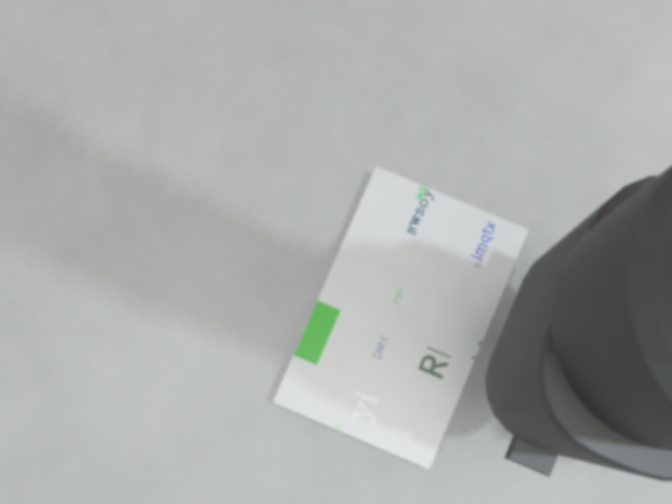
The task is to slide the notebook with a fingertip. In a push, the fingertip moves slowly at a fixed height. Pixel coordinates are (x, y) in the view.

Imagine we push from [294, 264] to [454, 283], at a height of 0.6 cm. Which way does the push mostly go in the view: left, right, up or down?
right

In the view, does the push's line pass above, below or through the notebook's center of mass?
Above it

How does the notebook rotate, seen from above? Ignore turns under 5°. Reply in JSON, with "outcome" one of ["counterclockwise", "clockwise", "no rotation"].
{"outcome": "clockwise"}
